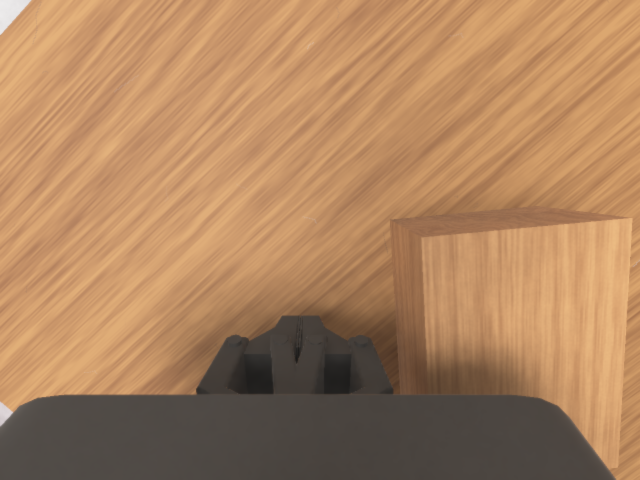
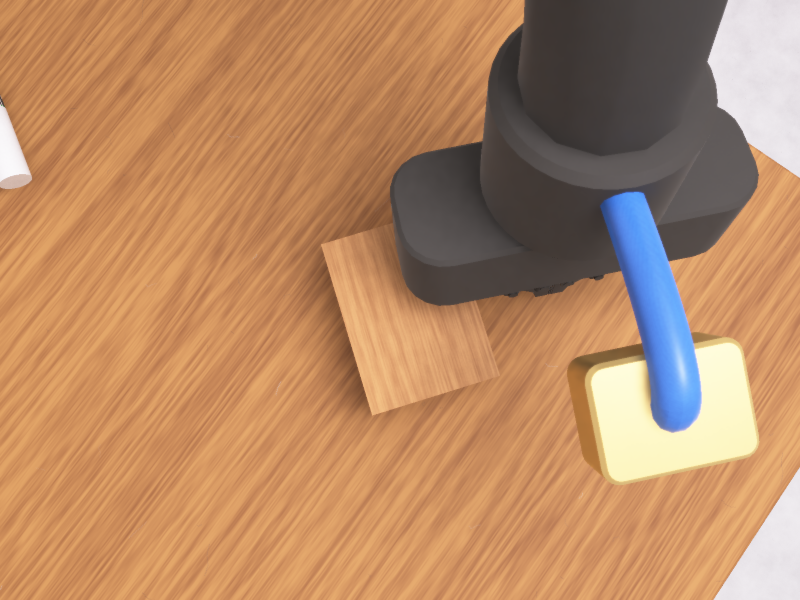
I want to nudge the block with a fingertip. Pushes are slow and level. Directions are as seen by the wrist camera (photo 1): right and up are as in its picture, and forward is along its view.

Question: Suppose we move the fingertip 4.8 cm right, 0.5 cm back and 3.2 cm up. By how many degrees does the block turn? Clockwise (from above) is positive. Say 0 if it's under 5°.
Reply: 11

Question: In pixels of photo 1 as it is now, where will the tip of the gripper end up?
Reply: (426, 257)

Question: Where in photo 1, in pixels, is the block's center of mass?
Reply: (490, 329)

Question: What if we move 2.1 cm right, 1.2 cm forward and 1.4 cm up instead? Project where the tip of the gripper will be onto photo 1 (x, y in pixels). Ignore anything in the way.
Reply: (351, 297)

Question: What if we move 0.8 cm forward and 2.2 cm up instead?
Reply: (302, 281)
